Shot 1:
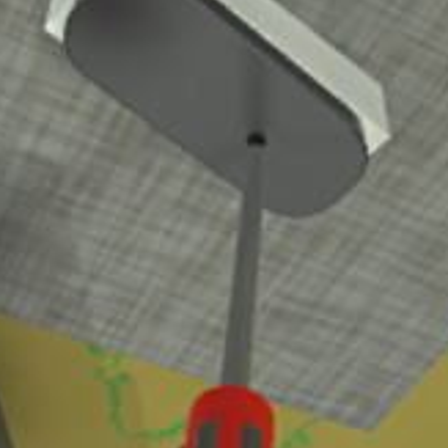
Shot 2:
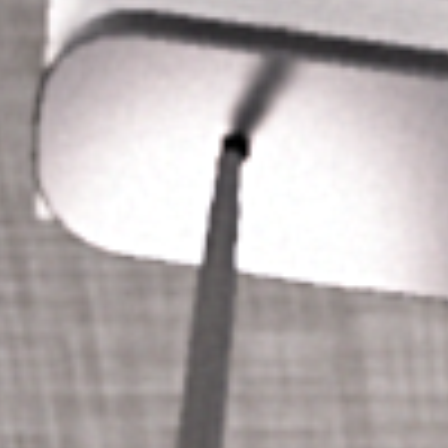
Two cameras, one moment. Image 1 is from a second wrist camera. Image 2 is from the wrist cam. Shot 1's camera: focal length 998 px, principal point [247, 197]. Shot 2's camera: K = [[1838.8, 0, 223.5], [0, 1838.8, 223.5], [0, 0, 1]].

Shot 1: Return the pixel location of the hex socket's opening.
[256, 140]
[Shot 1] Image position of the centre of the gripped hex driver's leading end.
[256, 152]
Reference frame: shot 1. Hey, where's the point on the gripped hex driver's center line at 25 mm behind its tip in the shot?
[251, 212]
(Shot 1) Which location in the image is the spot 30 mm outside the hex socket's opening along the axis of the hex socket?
[254, 226]
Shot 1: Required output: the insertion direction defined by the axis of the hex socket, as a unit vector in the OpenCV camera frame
[0.02, -0.57, 0.82]
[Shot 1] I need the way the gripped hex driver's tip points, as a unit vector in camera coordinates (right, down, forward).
[0.05, -0.47, 0.88]
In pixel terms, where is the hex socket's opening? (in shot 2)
[235, 147]
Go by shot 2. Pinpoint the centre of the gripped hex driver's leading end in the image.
[229, 165]
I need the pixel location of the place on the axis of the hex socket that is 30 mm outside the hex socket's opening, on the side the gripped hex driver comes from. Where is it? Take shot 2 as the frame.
[195, 259]
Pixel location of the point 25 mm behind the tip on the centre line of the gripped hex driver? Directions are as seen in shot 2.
[217, 277]
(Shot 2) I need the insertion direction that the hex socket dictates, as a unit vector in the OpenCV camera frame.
[0.14, -0.40, 0.90]
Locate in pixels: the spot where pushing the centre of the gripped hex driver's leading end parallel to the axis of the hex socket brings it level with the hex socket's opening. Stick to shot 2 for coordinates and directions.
[235, 149]
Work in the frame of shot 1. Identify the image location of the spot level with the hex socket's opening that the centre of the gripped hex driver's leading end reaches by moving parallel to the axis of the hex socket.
[257, 140]
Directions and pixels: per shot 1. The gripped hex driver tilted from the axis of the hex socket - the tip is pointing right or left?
right
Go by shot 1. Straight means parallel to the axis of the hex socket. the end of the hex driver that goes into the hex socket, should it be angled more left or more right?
left
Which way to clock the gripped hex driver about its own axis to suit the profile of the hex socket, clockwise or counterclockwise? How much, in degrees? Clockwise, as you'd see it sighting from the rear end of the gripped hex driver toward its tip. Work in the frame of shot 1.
Unclear from this view: somewhere between 11° clockwise and 20° counterclockwise. I'd look again from closer, or from another side.
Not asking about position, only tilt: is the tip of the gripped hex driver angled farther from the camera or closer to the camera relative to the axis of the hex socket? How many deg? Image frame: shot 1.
6° farther
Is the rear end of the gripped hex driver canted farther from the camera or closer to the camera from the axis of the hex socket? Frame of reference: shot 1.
closer
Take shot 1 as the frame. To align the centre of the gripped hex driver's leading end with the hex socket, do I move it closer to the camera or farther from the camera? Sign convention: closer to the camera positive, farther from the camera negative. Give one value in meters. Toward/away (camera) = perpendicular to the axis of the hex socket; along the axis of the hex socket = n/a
-0.0001
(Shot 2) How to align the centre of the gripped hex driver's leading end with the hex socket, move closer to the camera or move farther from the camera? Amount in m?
0.0002 m closer
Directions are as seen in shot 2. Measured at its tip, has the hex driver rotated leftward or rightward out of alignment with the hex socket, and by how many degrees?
Leftward, 6°
